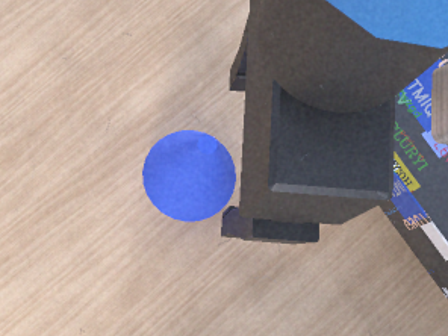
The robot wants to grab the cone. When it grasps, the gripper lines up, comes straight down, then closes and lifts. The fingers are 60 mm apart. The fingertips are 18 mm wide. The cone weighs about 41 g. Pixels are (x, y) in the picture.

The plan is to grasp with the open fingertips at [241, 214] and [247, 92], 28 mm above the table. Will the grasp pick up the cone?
No.
